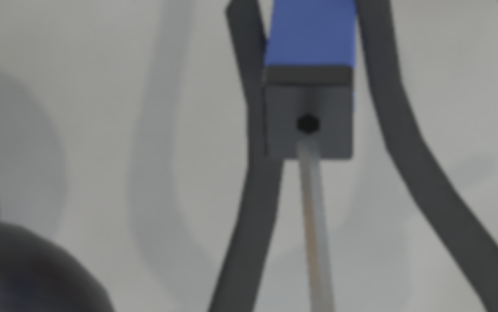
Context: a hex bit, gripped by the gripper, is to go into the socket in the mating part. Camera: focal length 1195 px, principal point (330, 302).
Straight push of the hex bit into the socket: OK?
No. Swing the hex bit's rear end 6° to the left and 5° nearer to the camera, pivoting on its tip. Turn it 2° clockwise, as seen from its rear end. Move the hex bit 1 mm nearer to the camera. Then slide it straight in.
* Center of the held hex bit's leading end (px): (307, 145)
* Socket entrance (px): (308, 124)
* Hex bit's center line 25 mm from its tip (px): (319, 278)
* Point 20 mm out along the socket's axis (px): (302, 215)
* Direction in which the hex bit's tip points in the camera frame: [-0.07, -0.74, 0.67]
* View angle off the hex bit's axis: 41°
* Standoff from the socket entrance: 3 mm
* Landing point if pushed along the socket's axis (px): (308, 132)
